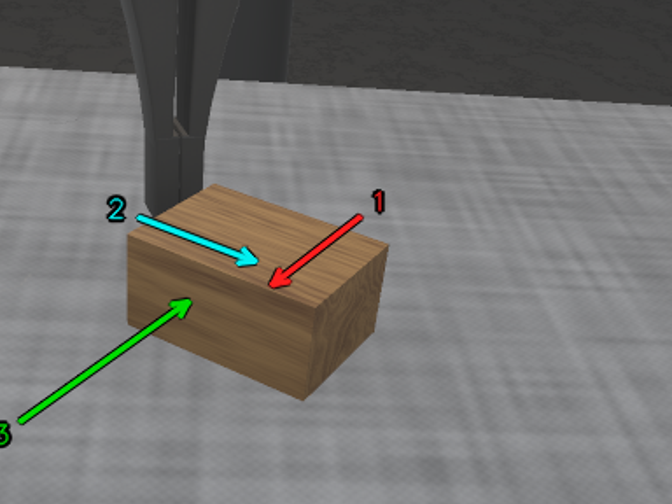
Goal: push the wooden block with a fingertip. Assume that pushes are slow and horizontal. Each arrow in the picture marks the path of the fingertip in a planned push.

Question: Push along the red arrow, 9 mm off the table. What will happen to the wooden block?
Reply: It slides along with almost no turn.

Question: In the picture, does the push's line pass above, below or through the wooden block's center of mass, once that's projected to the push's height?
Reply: Through it

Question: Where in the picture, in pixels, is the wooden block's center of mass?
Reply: [255, 285]

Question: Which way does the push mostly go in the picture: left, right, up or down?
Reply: left
